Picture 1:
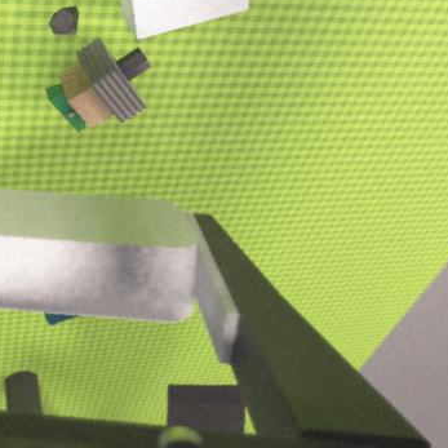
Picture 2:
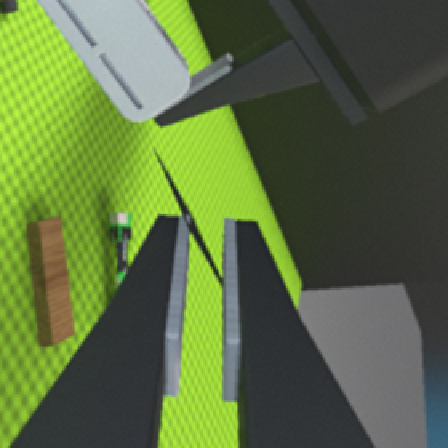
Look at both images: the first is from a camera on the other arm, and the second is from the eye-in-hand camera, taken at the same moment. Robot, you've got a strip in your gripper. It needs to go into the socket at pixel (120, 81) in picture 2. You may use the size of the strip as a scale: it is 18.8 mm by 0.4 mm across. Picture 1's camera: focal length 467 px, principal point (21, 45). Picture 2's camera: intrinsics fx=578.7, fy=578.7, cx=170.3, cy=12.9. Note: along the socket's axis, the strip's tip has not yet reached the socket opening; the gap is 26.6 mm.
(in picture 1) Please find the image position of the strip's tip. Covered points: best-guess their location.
(206, 385)
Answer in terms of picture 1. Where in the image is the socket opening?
(116, 270)
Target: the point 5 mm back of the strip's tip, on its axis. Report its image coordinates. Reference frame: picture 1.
(206, 407)
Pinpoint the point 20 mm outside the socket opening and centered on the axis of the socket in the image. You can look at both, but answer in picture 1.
(112, 348)
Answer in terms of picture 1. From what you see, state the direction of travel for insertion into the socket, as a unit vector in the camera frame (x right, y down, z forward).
[0.03, -0.99, -0.10]
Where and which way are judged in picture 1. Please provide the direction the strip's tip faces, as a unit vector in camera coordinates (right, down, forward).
[0.04, -1.00, 0.06]
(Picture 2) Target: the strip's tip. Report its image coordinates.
(171, 178)
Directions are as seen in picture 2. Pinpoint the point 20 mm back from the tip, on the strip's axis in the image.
(186, 211)
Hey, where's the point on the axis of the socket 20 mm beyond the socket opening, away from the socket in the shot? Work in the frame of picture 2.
(116, 103)
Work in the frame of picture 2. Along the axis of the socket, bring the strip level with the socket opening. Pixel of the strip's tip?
(168, 138)
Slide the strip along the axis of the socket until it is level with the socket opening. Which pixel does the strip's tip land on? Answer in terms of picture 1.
(214, 280)
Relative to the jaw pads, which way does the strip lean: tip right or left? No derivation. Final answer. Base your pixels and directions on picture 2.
left
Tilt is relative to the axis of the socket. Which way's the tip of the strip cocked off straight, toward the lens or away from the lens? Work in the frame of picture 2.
Away
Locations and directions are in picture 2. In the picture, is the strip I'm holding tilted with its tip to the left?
Yes
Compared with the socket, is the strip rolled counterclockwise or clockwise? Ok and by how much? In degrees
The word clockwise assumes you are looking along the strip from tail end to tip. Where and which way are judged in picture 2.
7° clockwise
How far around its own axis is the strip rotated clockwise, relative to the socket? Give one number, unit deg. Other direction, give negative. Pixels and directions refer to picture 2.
7
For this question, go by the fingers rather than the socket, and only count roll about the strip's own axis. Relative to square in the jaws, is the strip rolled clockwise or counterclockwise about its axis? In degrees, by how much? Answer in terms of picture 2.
30° counterclockwise
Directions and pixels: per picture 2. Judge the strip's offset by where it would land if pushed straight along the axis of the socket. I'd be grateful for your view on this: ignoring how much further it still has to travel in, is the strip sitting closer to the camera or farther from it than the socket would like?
farther
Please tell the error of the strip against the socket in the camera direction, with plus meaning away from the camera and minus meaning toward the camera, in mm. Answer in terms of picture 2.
+17.4 mm
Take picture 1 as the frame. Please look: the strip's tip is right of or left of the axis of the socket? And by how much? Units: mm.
22.1 mm right
